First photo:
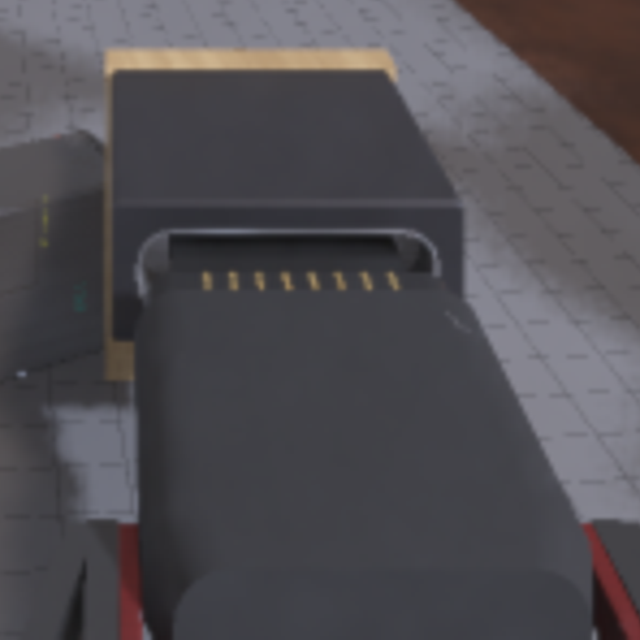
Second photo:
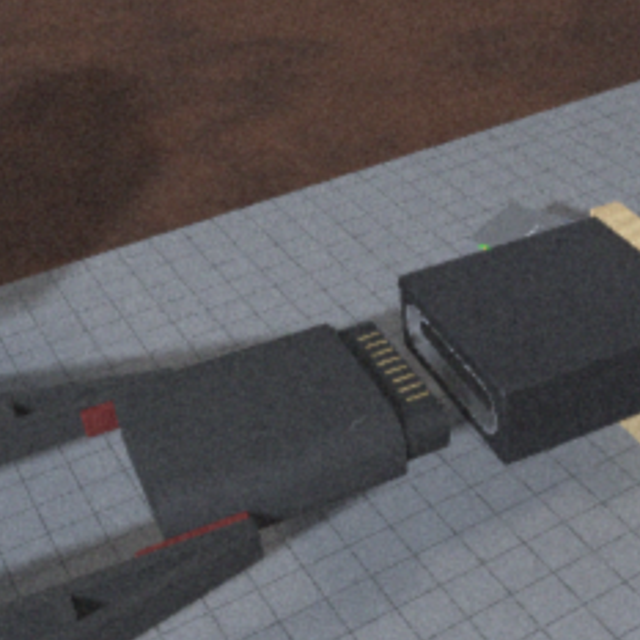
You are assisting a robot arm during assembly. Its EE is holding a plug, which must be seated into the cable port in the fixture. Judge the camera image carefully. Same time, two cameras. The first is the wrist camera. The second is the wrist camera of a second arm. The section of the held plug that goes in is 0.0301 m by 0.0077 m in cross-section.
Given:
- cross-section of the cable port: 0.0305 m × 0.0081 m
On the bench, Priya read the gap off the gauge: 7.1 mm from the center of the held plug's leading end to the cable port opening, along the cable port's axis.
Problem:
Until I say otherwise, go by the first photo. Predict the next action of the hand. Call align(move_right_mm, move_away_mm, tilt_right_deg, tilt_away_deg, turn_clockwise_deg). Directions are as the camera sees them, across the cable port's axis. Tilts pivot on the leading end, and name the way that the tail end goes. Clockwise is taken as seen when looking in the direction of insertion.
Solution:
align(0.0, 0.0, 0, 0, 0)
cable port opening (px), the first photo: (287, 272)
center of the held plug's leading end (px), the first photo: (297, 309)
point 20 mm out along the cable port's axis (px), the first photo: (317, 387)
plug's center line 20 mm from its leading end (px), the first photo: (329, 437)
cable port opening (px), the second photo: (448, 366)
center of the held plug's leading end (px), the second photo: (407, 380)
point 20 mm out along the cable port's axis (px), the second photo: (331, 406)
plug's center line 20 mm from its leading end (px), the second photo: (287, 422)
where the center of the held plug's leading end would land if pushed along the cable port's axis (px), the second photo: (448, 366)
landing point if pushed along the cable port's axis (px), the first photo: (287, 273)
